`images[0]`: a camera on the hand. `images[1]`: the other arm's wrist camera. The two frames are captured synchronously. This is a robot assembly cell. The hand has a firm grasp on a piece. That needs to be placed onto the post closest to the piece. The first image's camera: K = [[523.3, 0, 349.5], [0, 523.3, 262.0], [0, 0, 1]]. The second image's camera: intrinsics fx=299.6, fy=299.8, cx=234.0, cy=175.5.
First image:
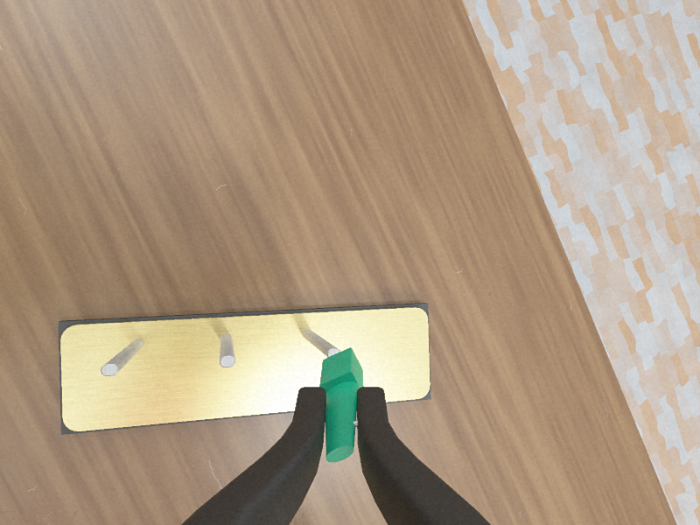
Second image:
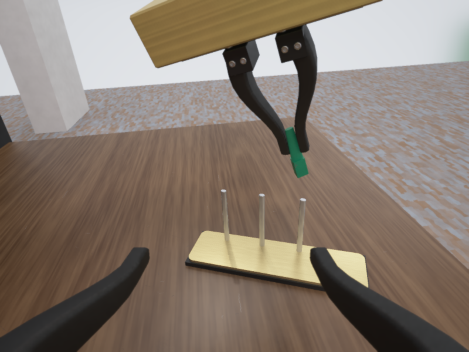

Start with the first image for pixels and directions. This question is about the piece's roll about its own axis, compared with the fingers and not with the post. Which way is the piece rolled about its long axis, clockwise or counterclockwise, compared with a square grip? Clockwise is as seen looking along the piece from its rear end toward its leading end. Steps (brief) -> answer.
Across its leading end, its midline runs from (328, 371) to (357, 358)
Square in the fingers, that would run from (326, 364) to (359, 364)
So it's rolled about 26° counterclockwise
Answer: Counterclockwise

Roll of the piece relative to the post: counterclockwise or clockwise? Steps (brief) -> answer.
Across its leading end, its midline runs from (328, 371) to (357, 358)
Matched to the post, that would run from (326, 364) to (359, 364)
So it's rolled about 26° counterclockwise
Answer: Counterclockwise

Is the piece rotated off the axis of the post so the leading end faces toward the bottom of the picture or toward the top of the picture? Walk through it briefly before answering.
Leading end at (342, 364)
30 mm back along its center line: (341, 412)
If it were straight, that would be at (367, 384)
The difference has a component of 27.5 px toward the bottom of the picture
At about 3.72 px/mm, that's 27.5 / 3.72 = 7.4 mm
Its rear end leans asin(7.4 / 30) = 14° that way, so its leading end points toward the top of the picture
Answer: Up

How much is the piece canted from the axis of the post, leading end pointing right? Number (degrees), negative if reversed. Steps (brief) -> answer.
Leading end at (342, 364)
30 mm back along its center line: (341, 412)
If it were straight, that would be at (367, 384)
The difference has a component of 25.0 px left
At about 3.6 px/mm, that's 25.0 / 3.6 = 6.9 mm
Its rear end leans asin(6.9 / 30) = 13° that way, so its leading end points right
Answer: 13
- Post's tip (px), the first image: (334, 354)
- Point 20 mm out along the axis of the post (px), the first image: (346, 363)
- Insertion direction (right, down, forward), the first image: [-0.24, 0.01, 0.97]
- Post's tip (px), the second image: (302, 199)
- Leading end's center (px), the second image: (301, 173)
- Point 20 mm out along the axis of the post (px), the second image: (304, 181)
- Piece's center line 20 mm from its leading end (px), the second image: (296, 156)
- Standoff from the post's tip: 26.9 mm
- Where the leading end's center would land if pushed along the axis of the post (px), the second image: (299, 198)
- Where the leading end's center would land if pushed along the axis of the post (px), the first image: (326, 352)
